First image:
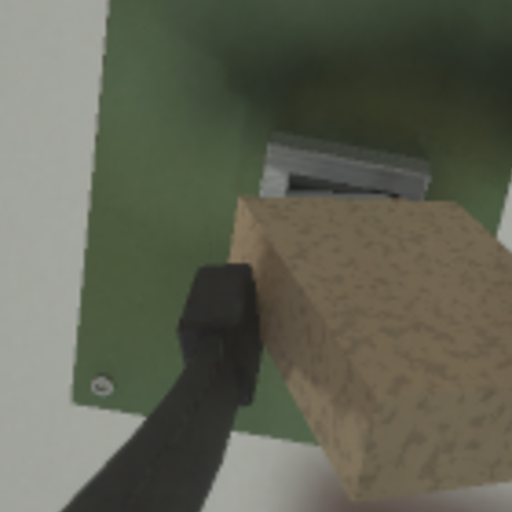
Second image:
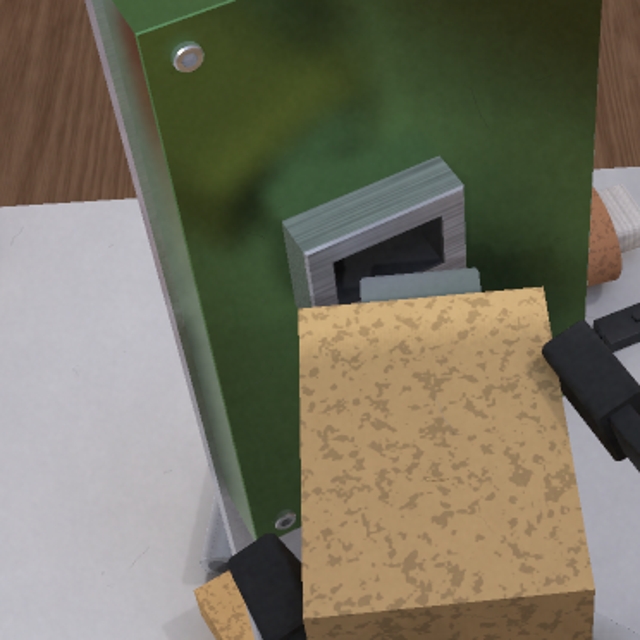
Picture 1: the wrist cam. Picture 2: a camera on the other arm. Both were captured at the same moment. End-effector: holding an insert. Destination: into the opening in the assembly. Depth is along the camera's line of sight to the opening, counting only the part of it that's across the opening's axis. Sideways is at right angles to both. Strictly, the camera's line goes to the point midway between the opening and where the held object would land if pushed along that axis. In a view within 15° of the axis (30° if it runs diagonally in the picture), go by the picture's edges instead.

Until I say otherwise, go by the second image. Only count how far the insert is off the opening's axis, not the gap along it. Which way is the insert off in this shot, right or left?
It's off to the right.
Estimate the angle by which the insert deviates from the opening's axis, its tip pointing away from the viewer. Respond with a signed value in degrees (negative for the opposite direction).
10.3
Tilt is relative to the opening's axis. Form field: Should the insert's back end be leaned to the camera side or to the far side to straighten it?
The back end should be leaned 10.3° to the far side.
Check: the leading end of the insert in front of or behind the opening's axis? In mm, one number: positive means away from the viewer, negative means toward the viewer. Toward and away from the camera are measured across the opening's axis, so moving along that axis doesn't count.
1.6
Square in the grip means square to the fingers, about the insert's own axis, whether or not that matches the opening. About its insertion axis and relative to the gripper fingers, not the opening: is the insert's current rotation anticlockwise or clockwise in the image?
clockwise
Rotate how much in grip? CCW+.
+18.2°
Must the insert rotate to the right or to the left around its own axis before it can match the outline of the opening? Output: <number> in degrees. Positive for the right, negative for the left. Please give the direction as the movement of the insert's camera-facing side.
0.1
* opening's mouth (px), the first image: (339, 213)
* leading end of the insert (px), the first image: (329, 219)
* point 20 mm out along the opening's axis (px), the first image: (331, 264)
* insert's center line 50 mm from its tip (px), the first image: (491, 414)
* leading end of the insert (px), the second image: (420, 293)
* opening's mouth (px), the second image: (390, 262)
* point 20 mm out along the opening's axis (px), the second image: (459, 355)
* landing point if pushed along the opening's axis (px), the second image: (399, 264)
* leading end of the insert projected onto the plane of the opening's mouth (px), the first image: (332, 204)
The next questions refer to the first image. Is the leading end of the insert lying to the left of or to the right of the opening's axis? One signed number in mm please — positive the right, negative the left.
-1.3
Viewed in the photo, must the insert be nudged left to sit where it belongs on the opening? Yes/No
No
